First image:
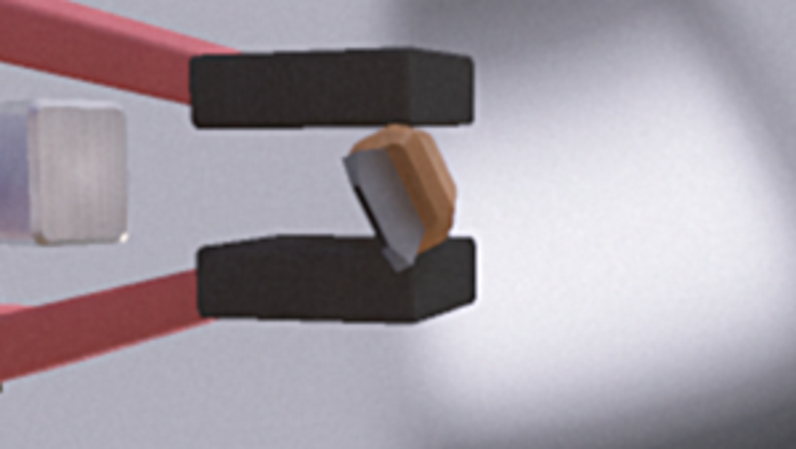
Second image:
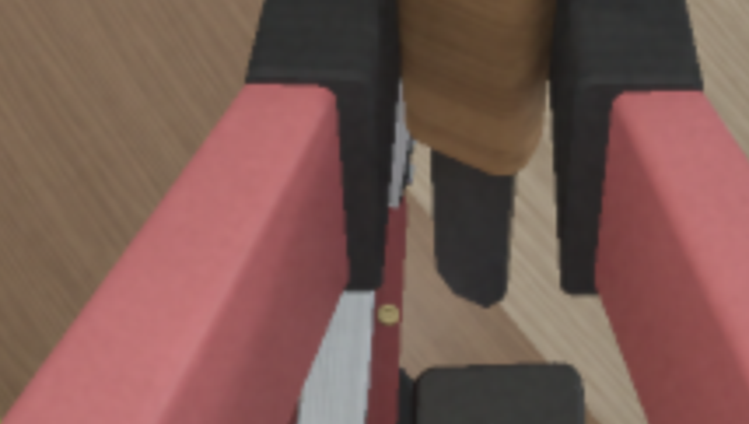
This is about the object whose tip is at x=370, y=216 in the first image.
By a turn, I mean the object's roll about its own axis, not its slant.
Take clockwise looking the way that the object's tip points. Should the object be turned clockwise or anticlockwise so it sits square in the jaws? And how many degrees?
Anticlockwise, 25°
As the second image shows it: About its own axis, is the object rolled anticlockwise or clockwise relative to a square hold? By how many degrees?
Clockwise, 25°
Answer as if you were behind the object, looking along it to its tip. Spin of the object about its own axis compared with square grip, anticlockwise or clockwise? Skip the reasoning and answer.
Clockwise
